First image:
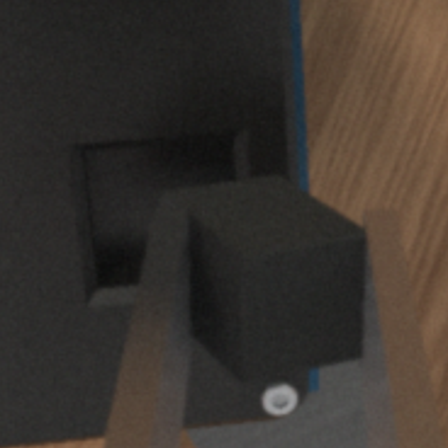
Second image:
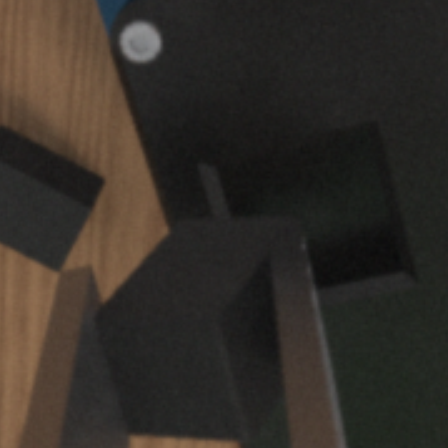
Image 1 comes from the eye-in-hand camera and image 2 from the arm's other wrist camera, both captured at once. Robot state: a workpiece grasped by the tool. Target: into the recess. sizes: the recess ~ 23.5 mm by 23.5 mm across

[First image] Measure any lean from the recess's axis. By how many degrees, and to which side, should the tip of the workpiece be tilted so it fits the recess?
19° to the right

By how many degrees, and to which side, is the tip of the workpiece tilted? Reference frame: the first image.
19° to the left

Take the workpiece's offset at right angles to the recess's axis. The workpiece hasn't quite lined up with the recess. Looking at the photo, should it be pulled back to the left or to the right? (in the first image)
It should be pulled back to the left.

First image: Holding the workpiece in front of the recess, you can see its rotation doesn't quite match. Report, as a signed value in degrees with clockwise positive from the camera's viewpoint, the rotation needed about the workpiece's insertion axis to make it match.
-4 degrees
